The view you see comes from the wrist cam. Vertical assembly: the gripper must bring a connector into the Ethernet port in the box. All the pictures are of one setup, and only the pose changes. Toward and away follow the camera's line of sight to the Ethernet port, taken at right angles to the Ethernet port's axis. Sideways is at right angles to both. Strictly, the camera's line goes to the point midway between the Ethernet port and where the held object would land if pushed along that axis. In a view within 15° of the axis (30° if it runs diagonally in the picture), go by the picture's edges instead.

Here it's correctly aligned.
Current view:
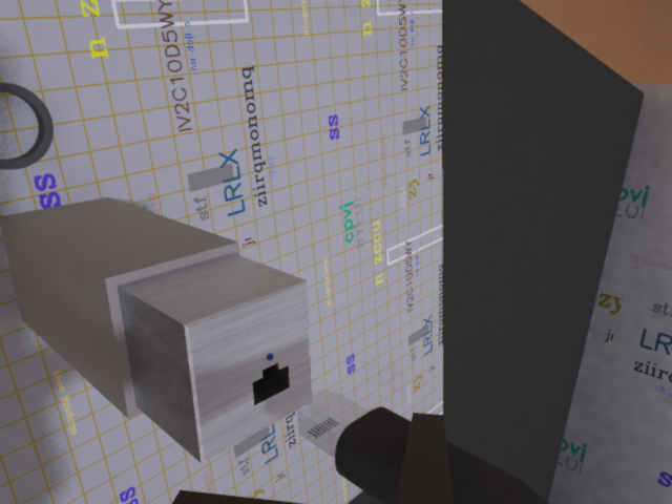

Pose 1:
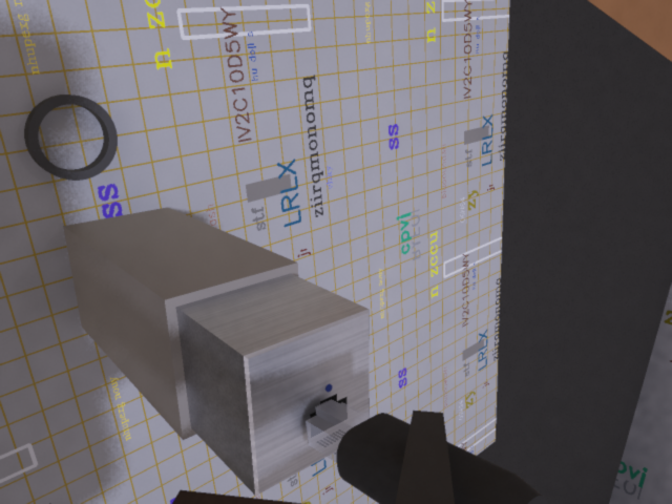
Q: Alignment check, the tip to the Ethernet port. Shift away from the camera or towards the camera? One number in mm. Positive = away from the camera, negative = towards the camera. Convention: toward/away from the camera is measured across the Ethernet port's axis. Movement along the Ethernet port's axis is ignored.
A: +2.1
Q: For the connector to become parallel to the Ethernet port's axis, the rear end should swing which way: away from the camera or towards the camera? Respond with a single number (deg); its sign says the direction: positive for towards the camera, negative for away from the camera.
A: -5.6

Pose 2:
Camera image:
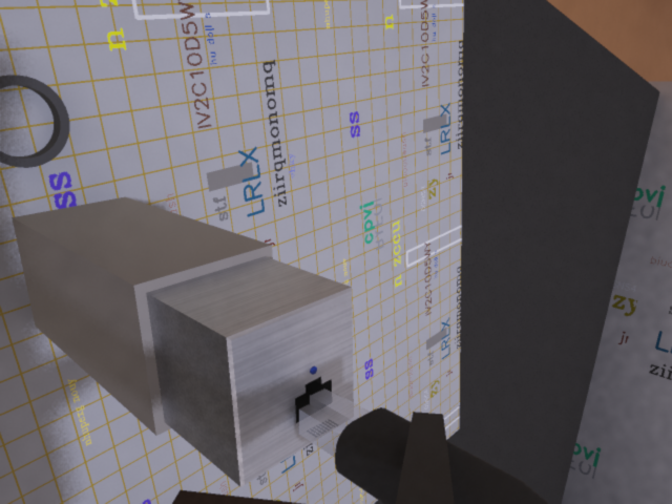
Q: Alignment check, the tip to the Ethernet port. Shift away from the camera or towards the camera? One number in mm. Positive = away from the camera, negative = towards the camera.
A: -1.4
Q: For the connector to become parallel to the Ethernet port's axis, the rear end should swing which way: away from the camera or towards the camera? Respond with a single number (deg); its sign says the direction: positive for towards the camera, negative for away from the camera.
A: 0.0

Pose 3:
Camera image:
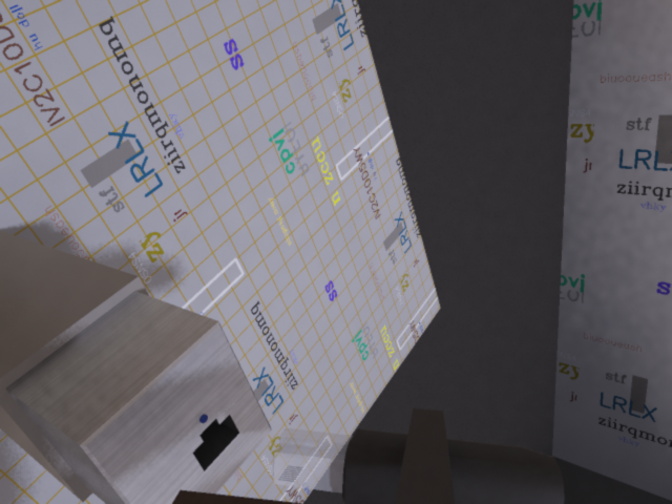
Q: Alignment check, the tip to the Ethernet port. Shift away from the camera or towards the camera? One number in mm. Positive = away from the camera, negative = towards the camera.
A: -0.2
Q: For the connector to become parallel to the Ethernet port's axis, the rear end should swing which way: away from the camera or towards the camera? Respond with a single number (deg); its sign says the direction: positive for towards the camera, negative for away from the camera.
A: +20.5

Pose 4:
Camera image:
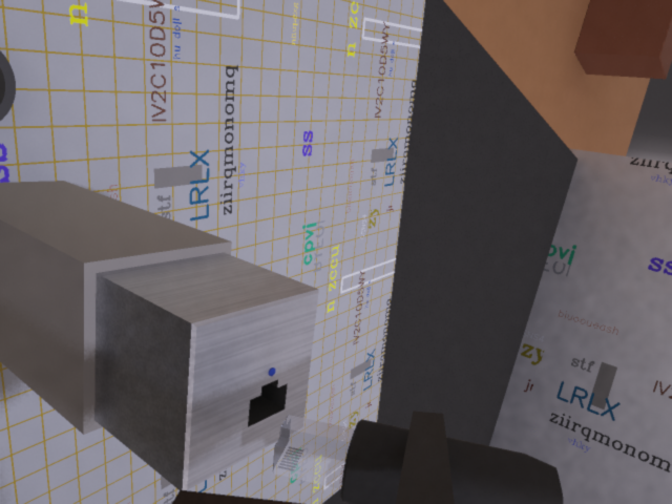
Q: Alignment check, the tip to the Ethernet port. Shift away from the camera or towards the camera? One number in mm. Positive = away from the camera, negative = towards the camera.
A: +1.6
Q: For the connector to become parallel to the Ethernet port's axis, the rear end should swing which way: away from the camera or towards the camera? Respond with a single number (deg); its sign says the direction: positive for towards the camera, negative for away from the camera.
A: +19.7

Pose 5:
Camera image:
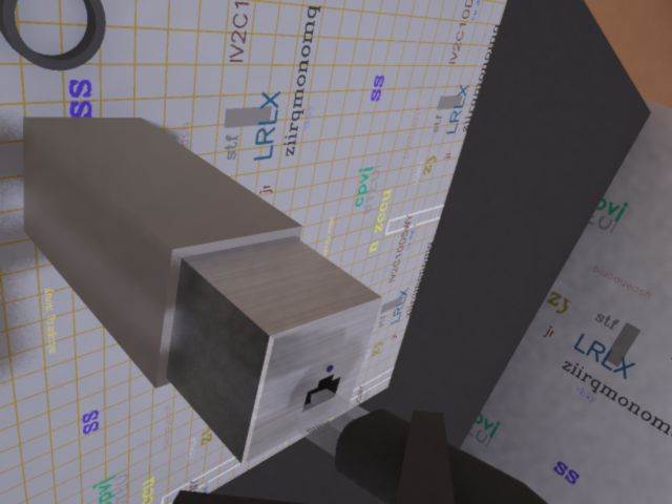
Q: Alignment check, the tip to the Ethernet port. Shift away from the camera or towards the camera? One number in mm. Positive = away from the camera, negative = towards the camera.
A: +4.1
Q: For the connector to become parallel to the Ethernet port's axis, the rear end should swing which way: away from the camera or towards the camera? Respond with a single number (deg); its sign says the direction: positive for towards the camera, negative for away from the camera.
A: -12.8

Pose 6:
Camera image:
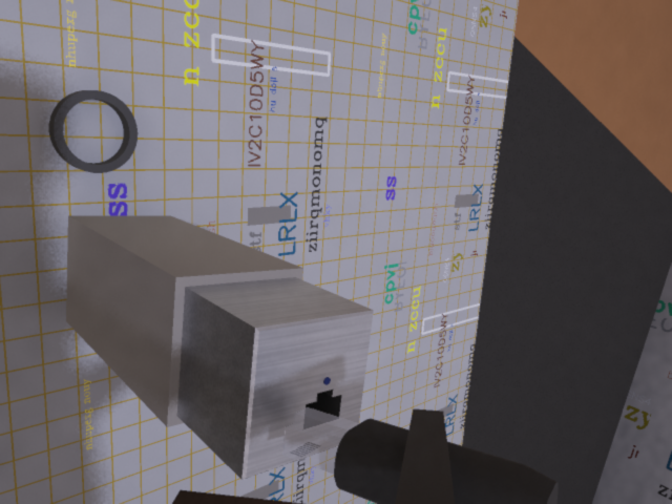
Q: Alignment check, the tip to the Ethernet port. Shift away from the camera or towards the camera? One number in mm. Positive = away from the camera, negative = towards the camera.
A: +9.8
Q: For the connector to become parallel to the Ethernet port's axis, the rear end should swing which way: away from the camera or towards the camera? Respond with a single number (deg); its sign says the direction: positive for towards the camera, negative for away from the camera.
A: +11.0

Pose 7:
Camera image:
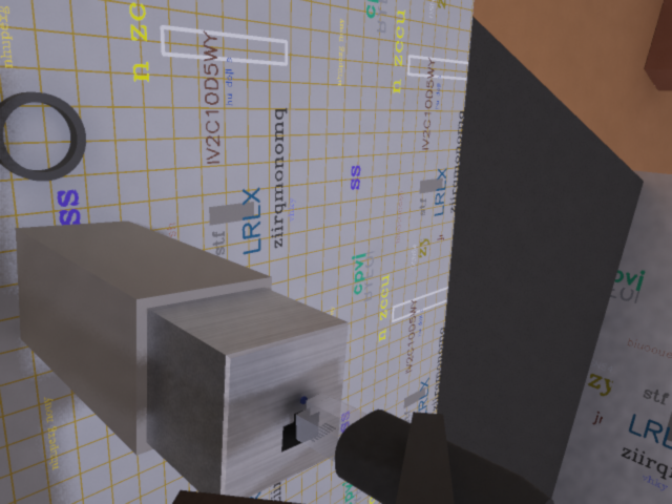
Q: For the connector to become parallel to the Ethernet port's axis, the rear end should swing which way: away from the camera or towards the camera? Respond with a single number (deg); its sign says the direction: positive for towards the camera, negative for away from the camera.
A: +0.6
